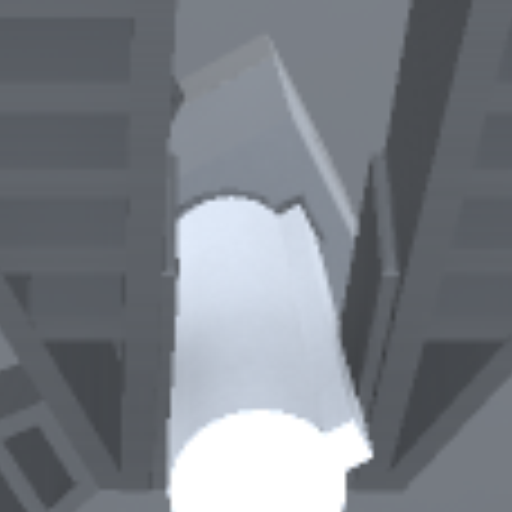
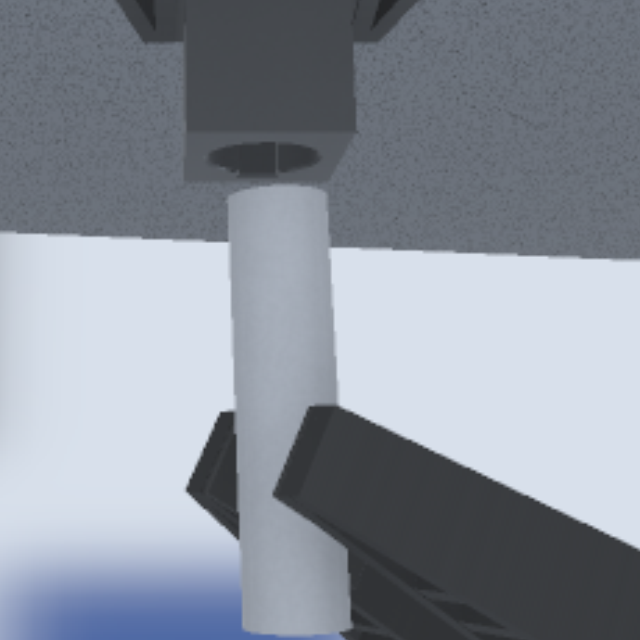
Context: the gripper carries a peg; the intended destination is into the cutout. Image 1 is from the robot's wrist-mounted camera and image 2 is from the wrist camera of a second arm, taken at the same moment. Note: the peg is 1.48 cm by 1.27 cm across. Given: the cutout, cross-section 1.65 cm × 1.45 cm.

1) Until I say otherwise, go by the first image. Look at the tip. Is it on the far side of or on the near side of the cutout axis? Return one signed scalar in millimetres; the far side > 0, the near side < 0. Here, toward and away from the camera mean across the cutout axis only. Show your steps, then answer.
The first image: tip at (228, 261), cutout at (226, 264)
The second image: tip at (276, 197), cutout at (262, 158)
Let g be the gap along the axis, d the offset away from the first image's camera, and s the offset to the right in the first image
s ≈ 0.3 mm
In the first image it looks -0.2 mm out along the axis: 0.34 g + 0.94 d = -0.2
In the second image it looks 5.0 mm out along the axis: 0.96 g - 0.11 d + 0.24 s = 5.0
Solving: g = 4.9 mm, d = -2.0 mm
Answer: -2.0
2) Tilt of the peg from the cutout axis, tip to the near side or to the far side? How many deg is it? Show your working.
If it were straight, the peg would be seen about 20° from end-on
It's seen about 18° from end-on
Its rear end leans 20 - 18 = 2° to the near side, so its tip points to the far side
Answer: far side, 2 degrees
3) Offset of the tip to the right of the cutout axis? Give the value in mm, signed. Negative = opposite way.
0.3
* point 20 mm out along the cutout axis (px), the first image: (237, 339)
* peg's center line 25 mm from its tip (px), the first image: (240, 355)
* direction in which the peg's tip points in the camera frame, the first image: [0.04, -0.52, 0.86]
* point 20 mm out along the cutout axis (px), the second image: (266, 313)
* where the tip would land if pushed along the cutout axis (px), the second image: (275, 160)
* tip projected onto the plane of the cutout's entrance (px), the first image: (226, 245)
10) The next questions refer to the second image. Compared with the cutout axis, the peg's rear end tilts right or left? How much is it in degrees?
right, 1 degree
